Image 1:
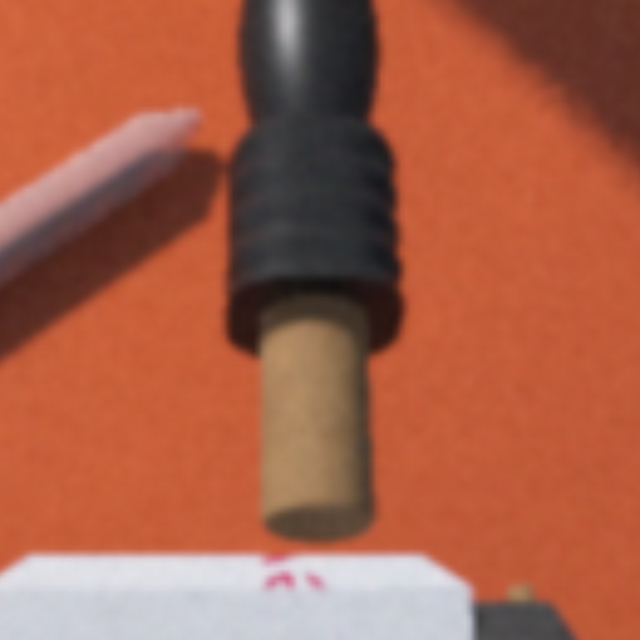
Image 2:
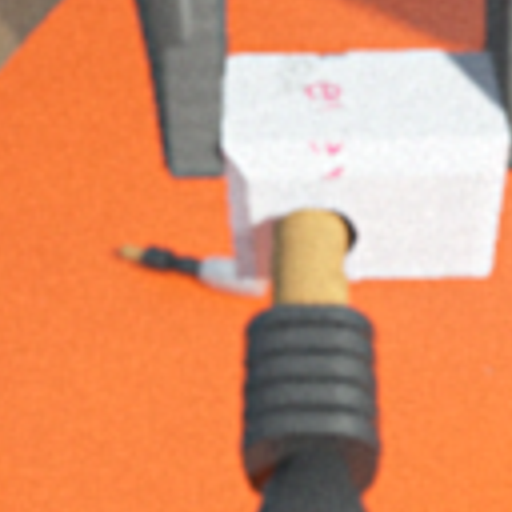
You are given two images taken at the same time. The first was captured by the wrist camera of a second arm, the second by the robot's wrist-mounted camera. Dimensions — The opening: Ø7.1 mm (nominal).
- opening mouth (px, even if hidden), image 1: [296, 586]
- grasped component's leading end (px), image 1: [318, 524]
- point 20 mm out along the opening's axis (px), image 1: [290, 279]
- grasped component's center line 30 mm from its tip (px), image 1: [309, 109]
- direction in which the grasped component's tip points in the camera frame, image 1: [-0.01, 0.85, -0.52]
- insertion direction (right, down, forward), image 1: [0.01, 0.89, -0.45]
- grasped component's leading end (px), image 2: [308, 231]
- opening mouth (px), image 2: [320, 237]
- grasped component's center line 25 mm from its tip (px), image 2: [311, 464]
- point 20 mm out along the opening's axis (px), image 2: [327, 397]
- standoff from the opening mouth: 2.8 mm
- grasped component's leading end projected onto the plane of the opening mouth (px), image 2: [307, 211]
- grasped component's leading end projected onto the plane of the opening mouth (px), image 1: [319, 573]
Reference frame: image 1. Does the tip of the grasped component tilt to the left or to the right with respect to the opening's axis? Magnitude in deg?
0°
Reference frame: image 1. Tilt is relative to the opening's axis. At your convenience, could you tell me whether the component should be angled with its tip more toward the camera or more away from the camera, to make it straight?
Away
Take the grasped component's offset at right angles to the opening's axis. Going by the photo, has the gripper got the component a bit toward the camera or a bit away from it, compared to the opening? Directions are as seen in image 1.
A bit toward the camera, 3.1 mm.
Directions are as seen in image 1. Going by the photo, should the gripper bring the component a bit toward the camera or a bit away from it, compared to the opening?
A bit away from the camera, 3.1 mm.
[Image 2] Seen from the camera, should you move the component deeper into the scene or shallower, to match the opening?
Deeper
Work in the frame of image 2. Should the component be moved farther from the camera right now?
Yes
